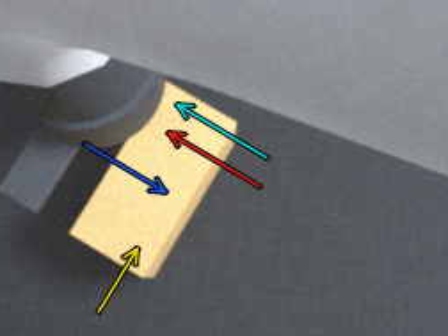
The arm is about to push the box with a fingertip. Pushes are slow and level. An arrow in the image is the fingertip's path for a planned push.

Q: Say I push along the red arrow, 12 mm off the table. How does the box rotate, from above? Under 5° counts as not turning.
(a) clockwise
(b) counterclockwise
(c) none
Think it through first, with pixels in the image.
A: The push goes from (260, 186) to (169, 133).
In the image, it goes mostly left.
The center of mass is at (158, 185). Projected to the push's height, it's at (161, 189).
The push's line passes above the center of mass.
Pushing left, above the center of mass, turns it counterclockwise.
Answer: b
